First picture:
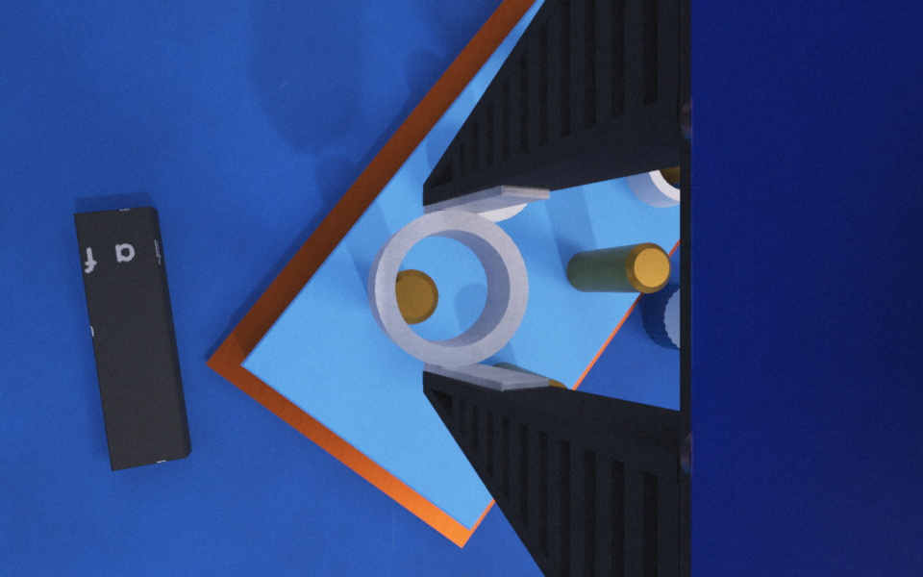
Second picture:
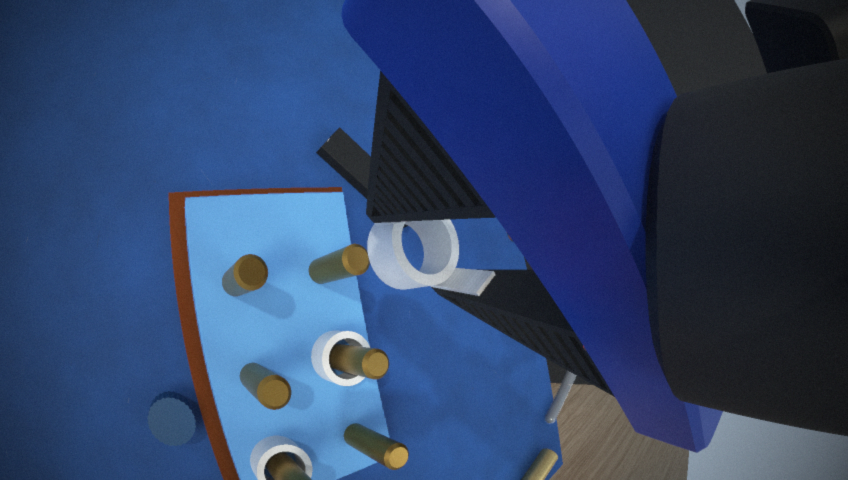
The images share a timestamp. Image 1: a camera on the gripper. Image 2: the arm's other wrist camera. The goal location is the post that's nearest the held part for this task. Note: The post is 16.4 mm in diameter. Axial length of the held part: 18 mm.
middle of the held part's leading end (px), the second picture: (400, 250)
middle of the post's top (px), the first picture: (412, 297)

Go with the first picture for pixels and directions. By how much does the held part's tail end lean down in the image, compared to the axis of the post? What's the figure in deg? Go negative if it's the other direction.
0.0

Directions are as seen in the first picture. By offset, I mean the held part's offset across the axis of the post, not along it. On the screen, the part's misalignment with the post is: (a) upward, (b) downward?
(a) upward
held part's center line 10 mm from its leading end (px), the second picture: (414, 246)
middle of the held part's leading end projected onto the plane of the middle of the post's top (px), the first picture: (413, 288)

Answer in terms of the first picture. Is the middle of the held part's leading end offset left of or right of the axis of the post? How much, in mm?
right, 0.4 mm

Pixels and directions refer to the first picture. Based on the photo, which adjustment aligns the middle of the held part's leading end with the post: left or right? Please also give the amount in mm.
left, 0.4 mm
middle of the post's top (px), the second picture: (358, 258)
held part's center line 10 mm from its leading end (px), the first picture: (445, 288)
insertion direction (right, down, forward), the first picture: [-0.23, 0.00, 0.97]
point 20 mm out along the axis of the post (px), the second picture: (378, 252)
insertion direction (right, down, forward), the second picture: [-0.61, 0.18, 0.77]
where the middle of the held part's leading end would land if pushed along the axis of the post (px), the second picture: (361, 262)
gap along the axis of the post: 36.1 mm
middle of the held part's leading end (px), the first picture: (437, 288)
